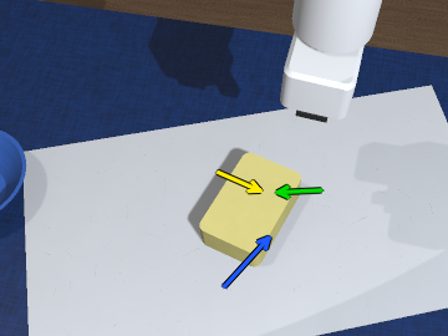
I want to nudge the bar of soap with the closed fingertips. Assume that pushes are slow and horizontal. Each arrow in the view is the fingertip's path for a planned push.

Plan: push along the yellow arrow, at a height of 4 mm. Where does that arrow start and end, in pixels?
From (218, 172) to (259, 190)

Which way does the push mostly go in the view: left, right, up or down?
right

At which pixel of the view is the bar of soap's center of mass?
(251, 208)

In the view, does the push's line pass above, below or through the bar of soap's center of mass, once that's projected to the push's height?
Above it

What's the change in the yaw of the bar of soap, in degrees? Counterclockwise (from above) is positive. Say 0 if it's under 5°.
-29
